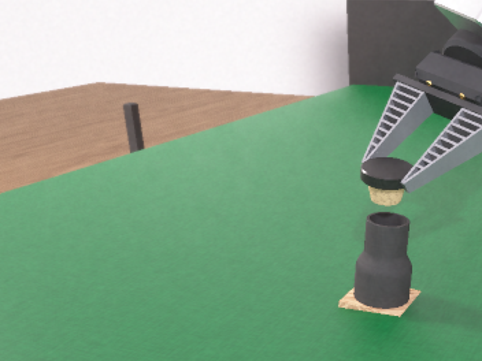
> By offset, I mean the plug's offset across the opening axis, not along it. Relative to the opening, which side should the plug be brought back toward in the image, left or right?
Right
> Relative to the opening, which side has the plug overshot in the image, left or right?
Left
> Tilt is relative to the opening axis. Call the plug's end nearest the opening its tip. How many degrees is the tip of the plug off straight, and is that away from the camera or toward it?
7.4°, away from the camera
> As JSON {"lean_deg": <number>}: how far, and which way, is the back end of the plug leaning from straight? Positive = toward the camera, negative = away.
{"lean_deg": 7.4}
